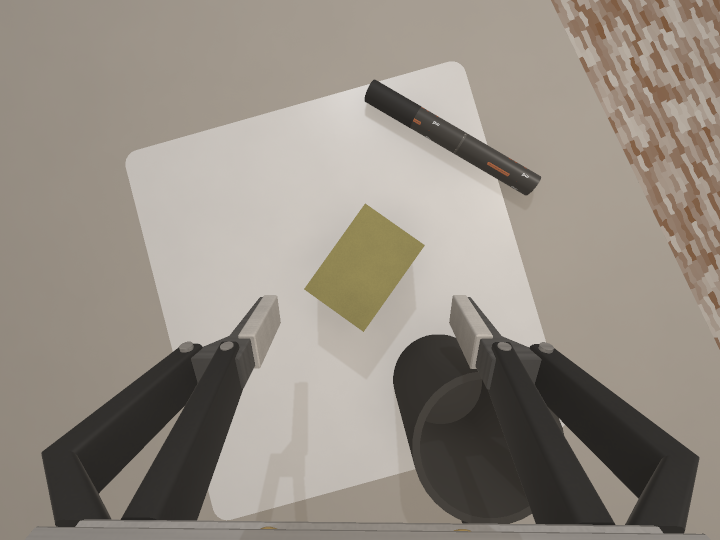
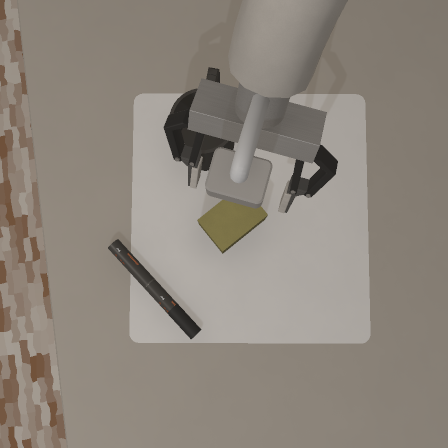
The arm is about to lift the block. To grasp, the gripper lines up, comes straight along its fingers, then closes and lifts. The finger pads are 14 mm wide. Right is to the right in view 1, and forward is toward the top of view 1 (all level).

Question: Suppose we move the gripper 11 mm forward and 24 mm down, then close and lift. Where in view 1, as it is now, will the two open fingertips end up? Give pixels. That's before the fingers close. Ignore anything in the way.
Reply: (290, 286) and (438, 286)

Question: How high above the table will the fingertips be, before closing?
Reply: 52 mm

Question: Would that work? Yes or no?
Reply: No
